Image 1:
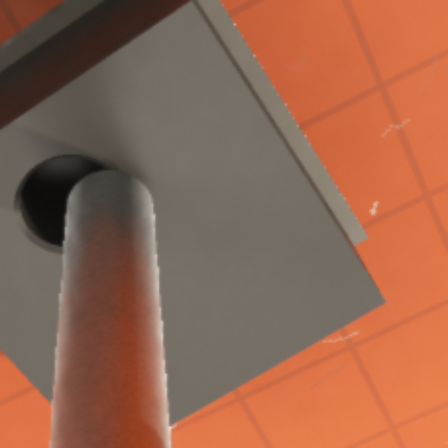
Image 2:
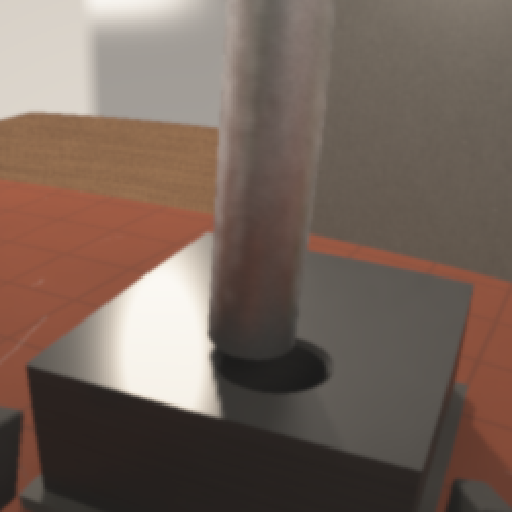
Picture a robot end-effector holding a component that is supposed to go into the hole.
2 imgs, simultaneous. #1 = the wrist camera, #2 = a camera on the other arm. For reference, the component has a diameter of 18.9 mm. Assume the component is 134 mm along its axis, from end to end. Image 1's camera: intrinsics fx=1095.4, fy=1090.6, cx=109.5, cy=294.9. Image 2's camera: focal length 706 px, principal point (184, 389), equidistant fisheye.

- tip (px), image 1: (110, 209)
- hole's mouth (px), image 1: (70, 205)
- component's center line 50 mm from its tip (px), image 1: (110, 335)
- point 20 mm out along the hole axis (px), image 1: (76, 250)
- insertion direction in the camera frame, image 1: [-0.09, -0.53, 0.84]
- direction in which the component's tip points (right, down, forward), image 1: [0.00, -0.53, 0.85]
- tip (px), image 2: (251, 335)
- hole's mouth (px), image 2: (274, 361)
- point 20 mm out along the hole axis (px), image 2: (279, 271)
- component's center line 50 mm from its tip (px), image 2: (273, 103)
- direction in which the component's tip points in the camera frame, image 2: [-0.04, 0.80, 0.60]
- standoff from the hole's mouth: 2 mm
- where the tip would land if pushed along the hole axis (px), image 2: (250, 344)
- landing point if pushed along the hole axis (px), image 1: (109, 204)
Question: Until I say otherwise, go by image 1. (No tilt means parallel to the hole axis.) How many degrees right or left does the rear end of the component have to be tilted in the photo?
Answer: 5° right.
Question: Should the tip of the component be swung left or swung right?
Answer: It should be swung left.
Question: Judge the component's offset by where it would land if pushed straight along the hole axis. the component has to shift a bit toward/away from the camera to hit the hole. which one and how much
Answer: toward, 1 mm
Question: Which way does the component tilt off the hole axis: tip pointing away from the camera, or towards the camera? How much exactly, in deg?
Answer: away, 1°
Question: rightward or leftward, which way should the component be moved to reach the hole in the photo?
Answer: leftward
